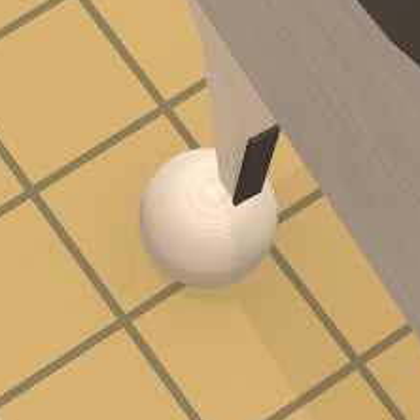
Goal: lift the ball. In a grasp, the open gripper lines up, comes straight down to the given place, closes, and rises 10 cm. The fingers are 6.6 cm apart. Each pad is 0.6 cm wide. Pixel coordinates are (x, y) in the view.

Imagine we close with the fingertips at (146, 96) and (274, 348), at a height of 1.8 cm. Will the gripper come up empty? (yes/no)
no
